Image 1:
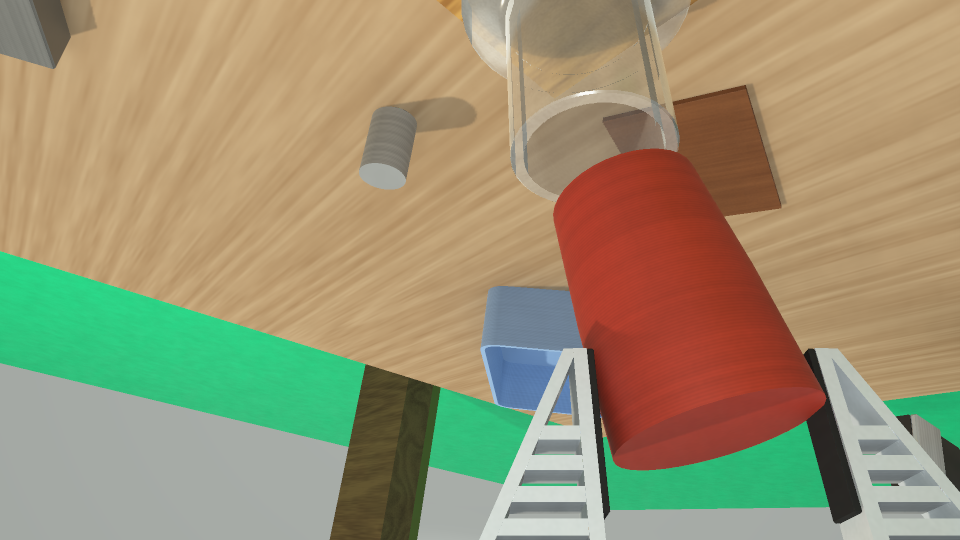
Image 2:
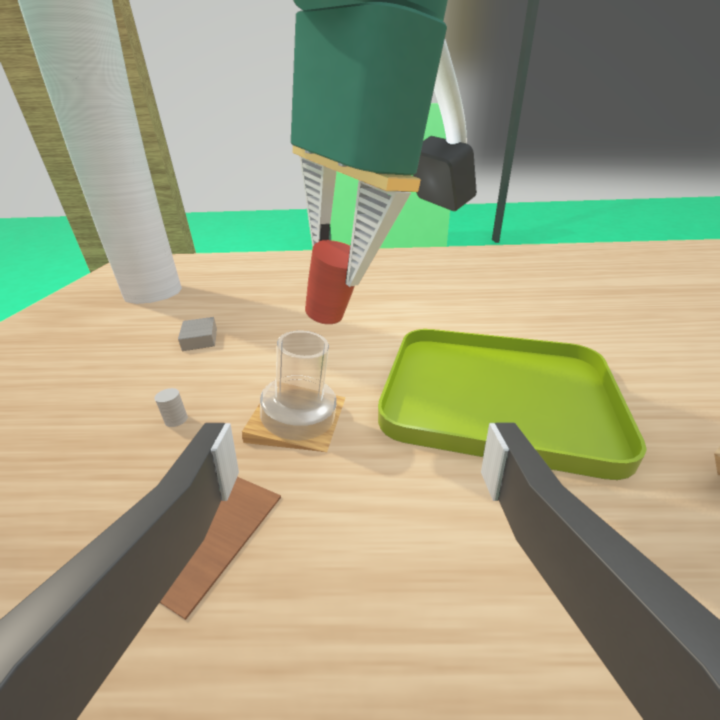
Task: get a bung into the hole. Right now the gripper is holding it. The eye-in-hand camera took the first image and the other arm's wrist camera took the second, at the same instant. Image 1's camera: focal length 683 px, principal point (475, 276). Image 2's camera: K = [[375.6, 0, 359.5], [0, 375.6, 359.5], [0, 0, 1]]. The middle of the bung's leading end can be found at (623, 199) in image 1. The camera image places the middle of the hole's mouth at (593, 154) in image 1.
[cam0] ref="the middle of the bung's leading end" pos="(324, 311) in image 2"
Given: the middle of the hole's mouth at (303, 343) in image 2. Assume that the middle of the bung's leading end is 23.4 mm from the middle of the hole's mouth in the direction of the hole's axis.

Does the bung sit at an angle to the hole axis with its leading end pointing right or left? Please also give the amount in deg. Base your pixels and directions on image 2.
Left, 6°
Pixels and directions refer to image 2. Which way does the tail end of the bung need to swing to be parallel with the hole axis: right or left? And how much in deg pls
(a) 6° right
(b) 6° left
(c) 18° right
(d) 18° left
b
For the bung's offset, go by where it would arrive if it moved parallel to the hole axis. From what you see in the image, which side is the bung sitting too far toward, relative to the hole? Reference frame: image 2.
The right
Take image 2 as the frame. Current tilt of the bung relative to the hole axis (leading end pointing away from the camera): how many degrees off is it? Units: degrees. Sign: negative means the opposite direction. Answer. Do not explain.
+10
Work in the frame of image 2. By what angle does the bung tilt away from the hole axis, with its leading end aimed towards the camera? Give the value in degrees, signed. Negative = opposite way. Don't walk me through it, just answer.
-10
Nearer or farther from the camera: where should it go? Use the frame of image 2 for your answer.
nearer
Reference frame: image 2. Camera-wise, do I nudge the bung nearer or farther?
nearer
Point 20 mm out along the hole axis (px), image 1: (602, 228)
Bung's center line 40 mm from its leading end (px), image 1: (704, 402)
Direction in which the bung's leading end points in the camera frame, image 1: [-0.19, -0.83, 0.52]
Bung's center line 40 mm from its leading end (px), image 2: (336, 261)
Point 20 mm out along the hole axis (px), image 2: (305, 318)
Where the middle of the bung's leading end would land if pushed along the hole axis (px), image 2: (321, 340)
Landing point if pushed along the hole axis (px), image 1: (610, 108)
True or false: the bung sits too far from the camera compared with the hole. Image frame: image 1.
False
